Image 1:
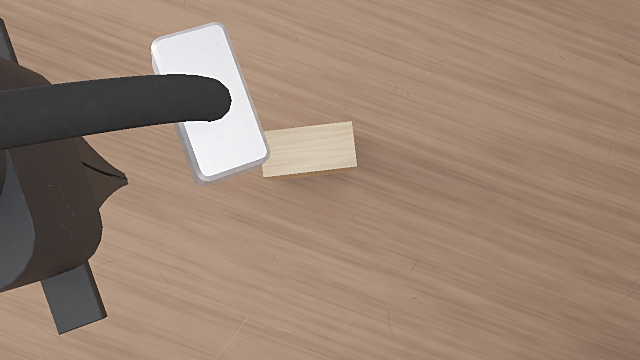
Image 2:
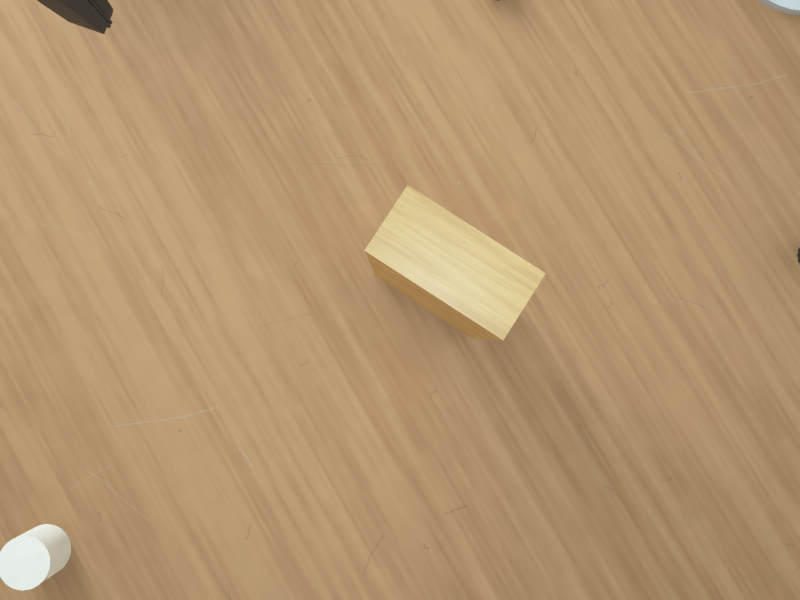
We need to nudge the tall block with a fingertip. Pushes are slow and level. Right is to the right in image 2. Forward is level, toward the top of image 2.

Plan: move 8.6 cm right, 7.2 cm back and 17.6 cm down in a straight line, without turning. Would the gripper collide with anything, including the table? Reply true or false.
true
